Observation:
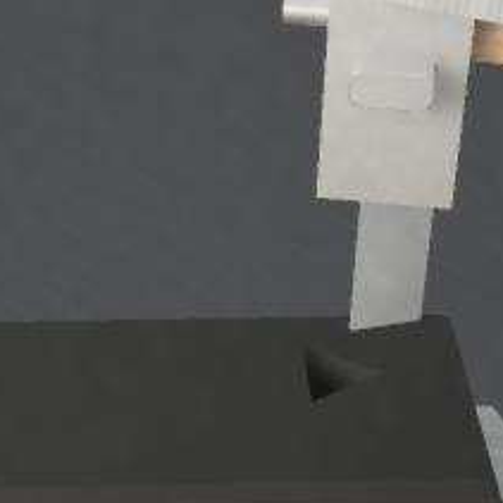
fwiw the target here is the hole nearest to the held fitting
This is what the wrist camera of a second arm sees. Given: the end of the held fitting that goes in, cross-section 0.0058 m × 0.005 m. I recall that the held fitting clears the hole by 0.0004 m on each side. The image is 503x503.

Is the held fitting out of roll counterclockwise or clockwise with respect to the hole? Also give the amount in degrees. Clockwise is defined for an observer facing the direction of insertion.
Clockwise, 14°
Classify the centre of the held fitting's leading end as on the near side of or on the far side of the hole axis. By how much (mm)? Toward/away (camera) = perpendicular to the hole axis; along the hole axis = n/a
Near side, 3.6 mm
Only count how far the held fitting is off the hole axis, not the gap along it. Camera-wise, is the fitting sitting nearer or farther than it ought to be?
nearer
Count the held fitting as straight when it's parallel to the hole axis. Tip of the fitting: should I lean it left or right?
Left.
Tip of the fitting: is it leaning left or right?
Right.
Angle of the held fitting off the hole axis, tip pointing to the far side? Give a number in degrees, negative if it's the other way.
-9
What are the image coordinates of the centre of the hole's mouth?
(332, 373)
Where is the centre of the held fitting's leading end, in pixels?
(375, 315)
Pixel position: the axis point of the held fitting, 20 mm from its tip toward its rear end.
(401, 51)
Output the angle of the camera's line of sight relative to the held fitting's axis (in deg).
63°
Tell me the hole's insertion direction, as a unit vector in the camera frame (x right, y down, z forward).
[0.00, 0.73, 0.69]
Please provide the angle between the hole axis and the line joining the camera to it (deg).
51°
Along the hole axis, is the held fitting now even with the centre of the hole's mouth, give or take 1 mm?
No
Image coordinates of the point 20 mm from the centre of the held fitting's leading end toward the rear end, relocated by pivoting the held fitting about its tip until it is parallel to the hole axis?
(408, 71)
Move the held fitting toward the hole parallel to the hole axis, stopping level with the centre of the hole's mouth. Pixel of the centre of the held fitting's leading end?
(363, 405)
